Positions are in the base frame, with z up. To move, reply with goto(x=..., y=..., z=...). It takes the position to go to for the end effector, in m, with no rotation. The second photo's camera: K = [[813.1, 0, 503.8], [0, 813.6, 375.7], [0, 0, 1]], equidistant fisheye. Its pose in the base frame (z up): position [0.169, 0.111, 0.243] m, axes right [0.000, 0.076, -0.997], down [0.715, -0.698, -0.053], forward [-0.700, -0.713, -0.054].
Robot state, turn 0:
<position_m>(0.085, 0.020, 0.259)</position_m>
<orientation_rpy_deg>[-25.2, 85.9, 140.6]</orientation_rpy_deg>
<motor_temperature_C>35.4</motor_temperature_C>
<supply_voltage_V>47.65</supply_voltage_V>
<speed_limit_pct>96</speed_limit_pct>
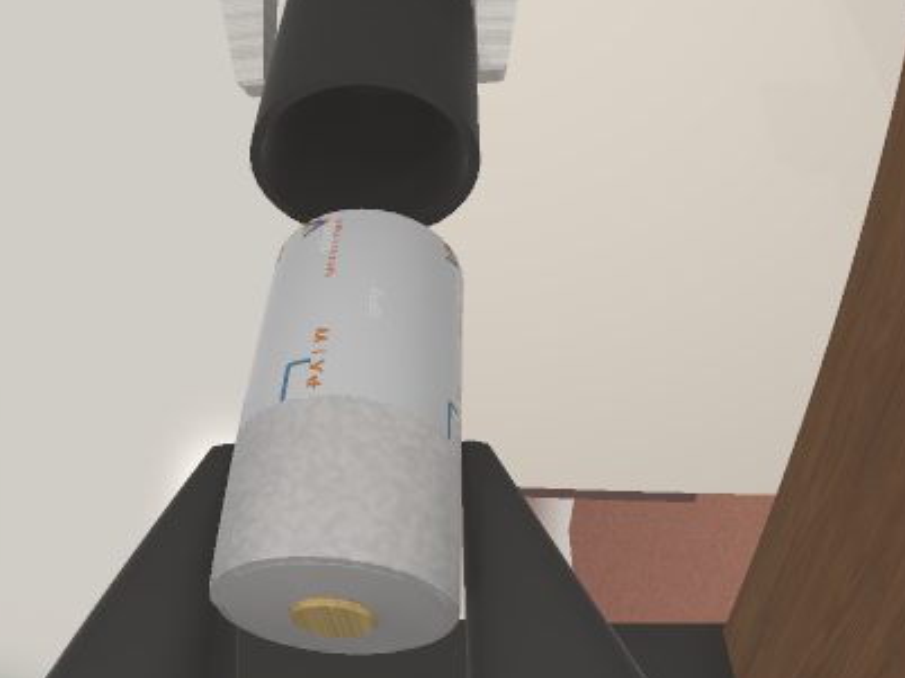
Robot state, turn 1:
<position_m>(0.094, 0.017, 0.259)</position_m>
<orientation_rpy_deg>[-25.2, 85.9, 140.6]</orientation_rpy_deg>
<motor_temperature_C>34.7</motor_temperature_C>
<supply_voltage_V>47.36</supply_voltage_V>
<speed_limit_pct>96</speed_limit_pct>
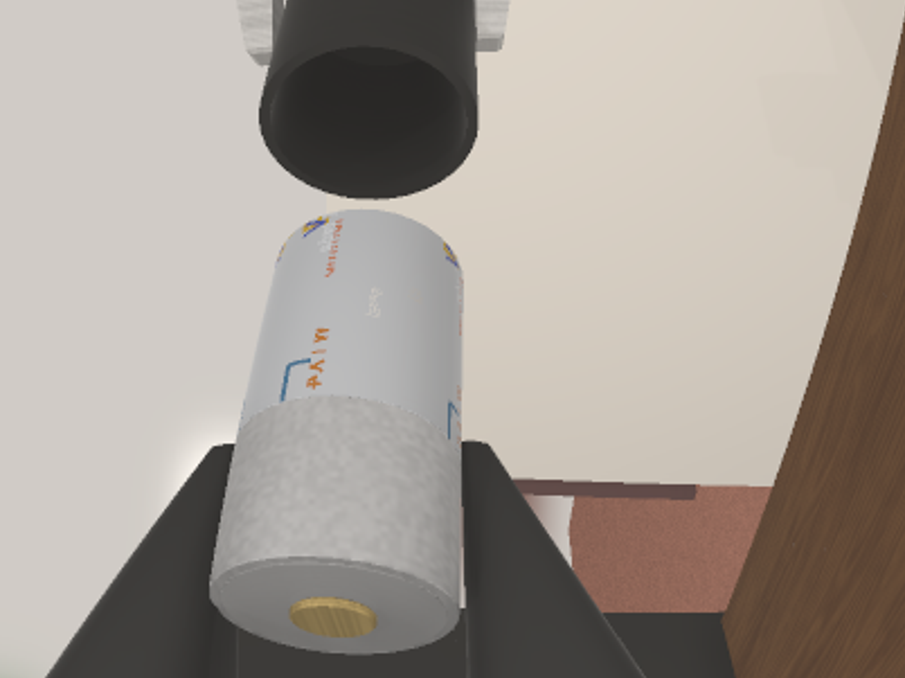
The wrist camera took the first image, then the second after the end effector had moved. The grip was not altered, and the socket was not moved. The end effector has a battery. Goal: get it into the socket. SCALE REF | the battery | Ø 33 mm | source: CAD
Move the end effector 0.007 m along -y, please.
goto(x=0.094, y=0.010, z=0.259)
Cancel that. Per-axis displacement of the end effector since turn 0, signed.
(0.009, -0.003, 0.000)
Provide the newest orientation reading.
[-25.2, 85.9, 140.6]
